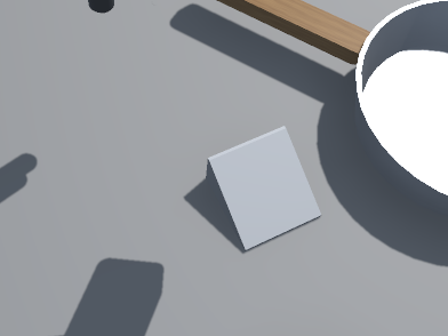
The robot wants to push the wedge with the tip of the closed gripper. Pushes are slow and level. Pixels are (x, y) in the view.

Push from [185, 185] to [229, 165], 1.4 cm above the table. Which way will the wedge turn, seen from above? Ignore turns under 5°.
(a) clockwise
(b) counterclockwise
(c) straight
a
